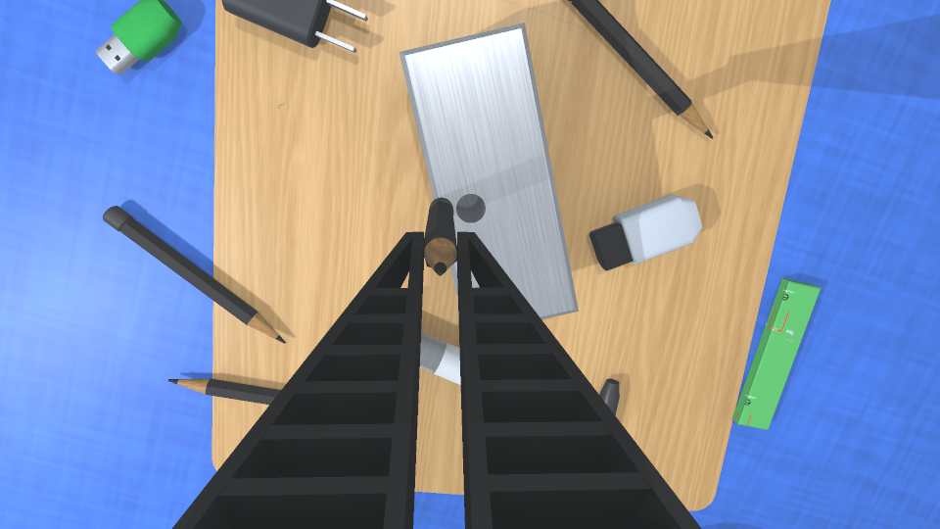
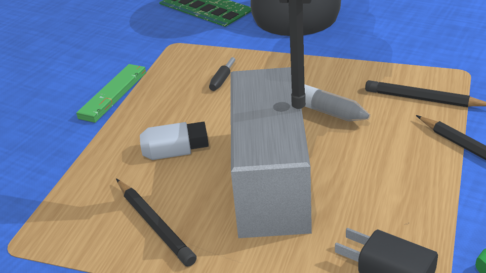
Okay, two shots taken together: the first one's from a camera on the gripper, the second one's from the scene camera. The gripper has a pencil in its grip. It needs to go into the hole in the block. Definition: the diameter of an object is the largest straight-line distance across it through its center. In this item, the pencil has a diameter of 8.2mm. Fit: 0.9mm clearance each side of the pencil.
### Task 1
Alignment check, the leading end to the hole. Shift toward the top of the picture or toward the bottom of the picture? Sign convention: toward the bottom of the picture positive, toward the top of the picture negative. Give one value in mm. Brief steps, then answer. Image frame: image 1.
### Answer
Leading end at [441, 209], hole at [470, 208]
Gap along the axis ≈ 1.3 mm
Pushed straight in, it lands at [441, 208]
Its miss has a component of 0.1 px toward the bottom of the picture
Scale that way ≈ 2.91 px/mm
Offset = 0.1 / 2.91 = 0.0 mm
Final answer: 0.0
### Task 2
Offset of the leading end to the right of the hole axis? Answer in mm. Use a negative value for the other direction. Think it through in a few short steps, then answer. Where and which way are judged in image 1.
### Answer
Leading end at [441, 209], hole at [470, 208]
Gap along the axis ≈ 1.3 mm
Pushed straight in, it lands at [441, 208]
Its miss has a component of 29.5 px to the left
Scale that way ≈ 2.91 px/mm
Offset = 29.5 / 2.91 = 10.1 mm
Final answer: -10.1
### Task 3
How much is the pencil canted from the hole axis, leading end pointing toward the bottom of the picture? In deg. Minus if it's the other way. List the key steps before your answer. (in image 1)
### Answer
Leading end at [441, 209]
50 mm back along its center line: [440, 235]
If it were straight, that would be at [440, 235]
The difference has a component of 0.0 px toward the top of the picture
At about 3.87 px/mm, that's 0.0 / 3.87 = 0.0 mm
Its tail end leans asin(0.0 / 50) = 0° that way
Final answer: 0
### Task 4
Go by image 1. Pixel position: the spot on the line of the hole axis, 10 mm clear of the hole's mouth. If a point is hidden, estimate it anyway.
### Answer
[472, 212]
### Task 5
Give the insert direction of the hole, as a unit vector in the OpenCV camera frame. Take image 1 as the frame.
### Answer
[-0.04, -0.23, 0.97]
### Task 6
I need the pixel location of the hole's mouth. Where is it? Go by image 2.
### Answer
[281, 106]
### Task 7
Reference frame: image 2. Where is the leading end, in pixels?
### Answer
[298, 105]
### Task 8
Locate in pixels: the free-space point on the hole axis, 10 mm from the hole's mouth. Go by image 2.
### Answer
[280, 92]
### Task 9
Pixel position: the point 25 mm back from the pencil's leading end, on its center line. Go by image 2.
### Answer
[297, 69]
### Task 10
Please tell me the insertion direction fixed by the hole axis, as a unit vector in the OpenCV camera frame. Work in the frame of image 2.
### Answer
[0.07, 0.80, 0.60]
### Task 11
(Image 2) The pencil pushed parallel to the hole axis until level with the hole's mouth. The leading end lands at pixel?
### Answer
[298, 107]
